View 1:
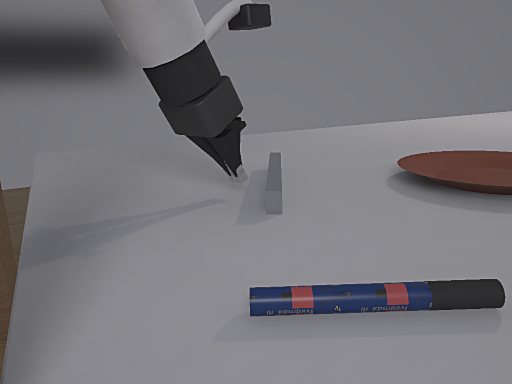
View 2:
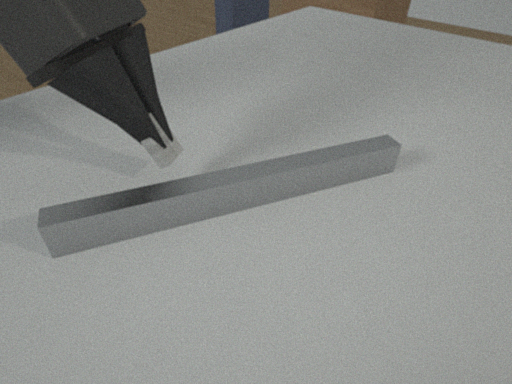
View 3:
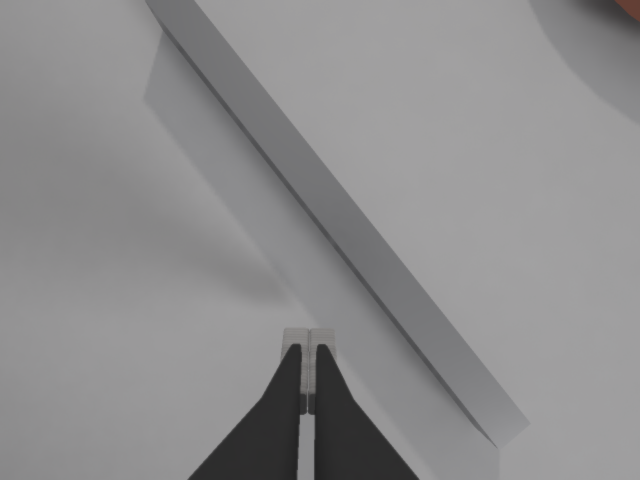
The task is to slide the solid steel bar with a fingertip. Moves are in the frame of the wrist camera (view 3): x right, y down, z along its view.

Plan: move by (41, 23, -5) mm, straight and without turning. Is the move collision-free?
Yes.

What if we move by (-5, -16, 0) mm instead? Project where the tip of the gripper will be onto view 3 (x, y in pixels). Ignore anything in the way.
(296, 297)

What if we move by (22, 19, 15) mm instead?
(358, 370)

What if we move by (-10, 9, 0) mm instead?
(284, 358)
